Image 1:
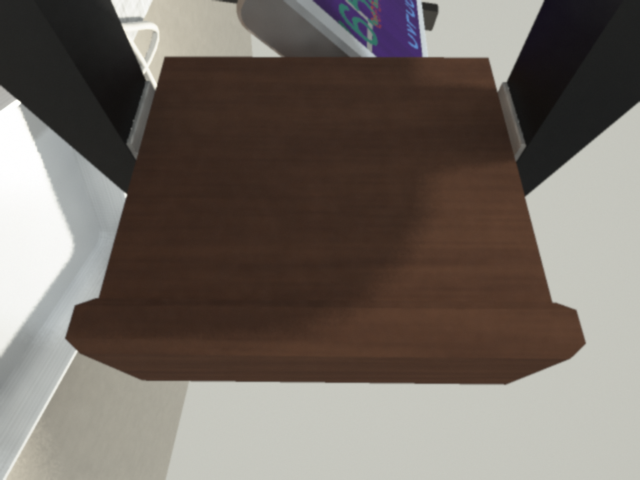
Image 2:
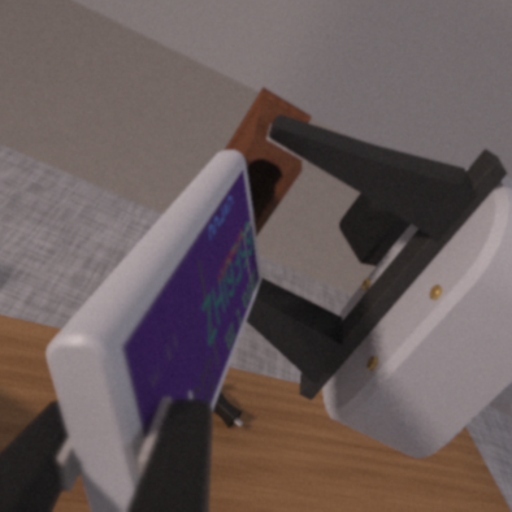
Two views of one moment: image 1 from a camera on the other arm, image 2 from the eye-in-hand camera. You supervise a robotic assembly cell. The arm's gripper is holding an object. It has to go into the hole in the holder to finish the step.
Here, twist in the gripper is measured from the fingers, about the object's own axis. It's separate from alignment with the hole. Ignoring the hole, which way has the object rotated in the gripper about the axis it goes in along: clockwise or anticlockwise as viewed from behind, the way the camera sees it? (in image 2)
anticlockwise
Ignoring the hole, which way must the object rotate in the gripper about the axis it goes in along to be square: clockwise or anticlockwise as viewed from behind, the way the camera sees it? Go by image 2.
clockwise
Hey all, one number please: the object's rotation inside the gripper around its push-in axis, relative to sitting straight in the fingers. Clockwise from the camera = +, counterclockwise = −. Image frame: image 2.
-6°
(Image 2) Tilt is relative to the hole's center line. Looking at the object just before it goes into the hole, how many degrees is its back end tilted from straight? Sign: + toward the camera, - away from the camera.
+7°
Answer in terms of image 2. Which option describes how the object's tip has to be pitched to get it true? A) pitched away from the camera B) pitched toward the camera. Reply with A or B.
B
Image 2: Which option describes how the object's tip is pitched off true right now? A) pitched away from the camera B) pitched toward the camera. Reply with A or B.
A
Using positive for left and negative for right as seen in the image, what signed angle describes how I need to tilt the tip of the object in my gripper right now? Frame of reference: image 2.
7°
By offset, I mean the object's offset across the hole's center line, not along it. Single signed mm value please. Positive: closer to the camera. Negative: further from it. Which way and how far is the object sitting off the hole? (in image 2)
3.5
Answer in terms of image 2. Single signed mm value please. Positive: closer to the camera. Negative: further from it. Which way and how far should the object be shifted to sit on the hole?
-3.5
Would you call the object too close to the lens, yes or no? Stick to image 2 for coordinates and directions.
Yes
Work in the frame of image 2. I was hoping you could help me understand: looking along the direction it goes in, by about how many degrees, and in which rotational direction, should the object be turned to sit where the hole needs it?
39° clockwise
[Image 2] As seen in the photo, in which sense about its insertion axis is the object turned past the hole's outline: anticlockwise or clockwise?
anticlockwise
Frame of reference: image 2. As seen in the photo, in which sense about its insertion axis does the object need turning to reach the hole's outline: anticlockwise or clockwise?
clockwise
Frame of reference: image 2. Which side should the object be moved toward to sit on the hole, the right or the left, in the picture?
left
